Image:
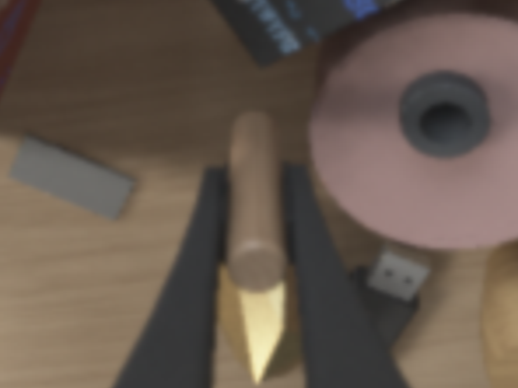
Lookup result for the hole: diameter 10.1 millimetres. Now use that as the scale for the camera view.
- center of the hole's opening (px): [445, 123]
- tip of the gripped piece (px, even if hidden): [255, 130]
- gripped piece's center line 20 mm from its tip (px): [255, 179]
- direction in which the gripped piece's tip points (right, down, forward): [-0.02, -0.27, 0.96]
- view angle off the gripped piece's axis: 24 degrees
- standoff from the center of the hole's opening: 6.4 mm
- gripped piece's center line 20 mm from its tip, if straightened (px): [242, 199]
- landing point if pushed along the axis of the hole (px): [258, 111]

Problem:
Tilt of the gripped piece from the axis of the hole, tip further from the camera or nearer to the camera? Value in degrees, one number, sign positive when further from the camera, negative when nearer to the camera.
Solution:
12

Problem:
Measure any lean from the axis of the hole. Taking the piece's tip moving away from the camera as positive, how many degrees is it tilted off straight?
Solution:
12°

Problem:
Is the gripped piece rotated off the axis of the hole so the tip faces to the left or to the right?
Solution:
left

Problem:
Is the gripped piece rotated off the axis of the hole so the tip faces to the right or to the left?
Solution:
left

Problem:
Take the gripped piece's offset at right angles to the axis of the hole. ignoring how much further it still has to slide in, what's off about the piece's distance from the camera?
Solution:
it's too close

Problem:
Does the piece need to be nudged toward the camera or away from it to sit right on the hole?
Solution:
Away from it
